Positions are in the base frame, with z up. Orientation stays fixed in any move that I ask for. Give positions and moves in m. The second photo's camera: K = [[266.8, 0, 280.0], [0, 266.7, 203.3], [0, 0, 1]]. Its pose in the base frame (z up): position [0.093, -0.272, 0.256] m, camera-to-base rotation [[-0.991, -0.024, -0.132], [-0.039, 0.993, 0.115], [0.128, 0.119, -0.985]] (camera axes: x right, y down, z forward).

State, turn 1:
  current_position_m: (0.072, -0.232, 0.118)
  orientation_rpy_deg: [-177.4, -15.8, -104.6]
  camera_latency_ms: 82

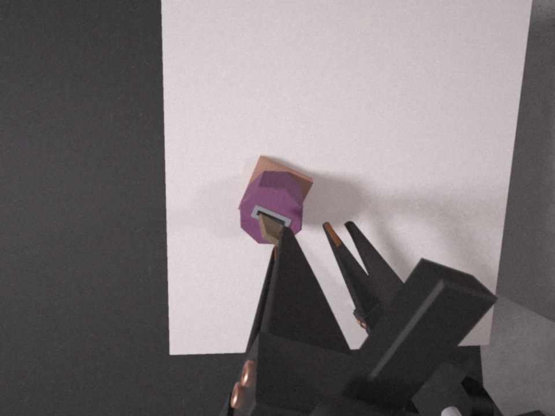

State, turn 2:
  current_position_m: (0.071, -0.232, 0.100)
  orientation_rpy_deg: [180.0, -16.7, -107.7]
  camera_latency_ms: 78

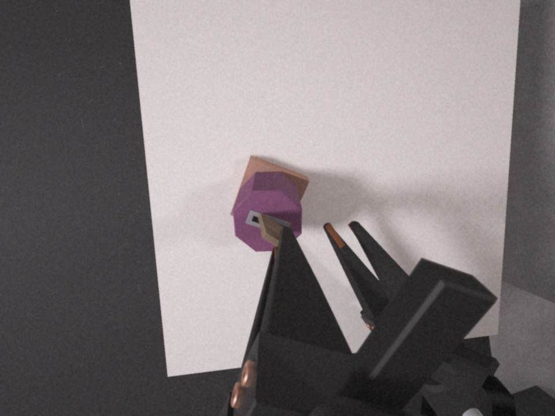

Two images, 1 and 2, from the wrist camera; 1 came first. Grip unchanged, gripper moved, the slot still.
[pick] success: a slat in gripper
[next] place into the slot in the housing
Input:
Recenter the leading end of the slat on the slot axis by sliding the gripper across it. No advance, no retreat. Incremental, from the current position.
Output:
(0.004, 0.001, -0.001)

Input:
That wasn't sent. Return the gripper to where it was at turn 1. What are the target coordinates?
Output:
(0.072, -0.232, 0.118)
